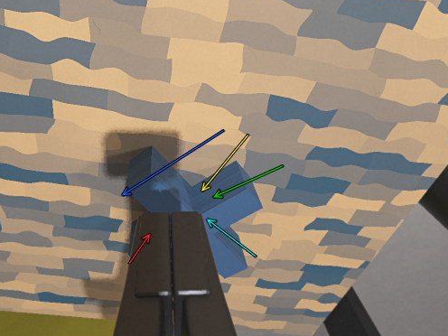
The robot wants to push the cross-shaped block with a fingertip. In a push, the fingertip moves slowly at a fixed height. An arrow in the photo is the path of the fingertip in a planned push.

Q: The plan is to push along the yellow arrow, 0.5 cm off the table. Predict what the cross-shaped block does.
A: It slides, and turns clockwise by about 20° (seen from above).
